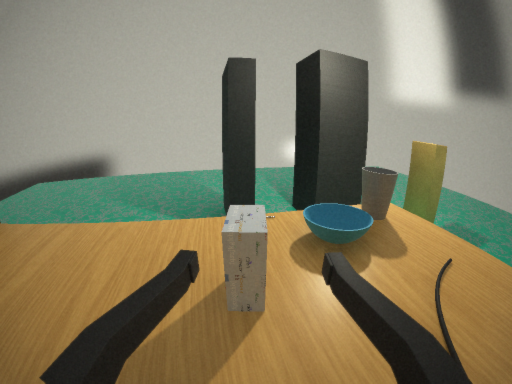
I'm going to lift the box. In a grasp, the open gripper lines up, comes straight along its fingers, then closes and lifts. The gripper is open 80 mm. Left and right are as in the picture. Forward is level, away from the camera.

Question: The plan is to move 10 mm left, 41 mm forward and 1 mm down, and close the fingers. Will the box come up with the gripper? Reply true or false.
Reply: false

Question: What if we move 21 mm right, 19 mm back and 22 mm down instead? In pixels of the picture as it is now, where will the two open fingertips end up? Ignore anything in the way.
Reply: (229, 307) and (354, 303)

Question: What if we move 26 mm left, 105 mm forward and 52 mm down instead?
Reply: (201, 247) and (270, 249)
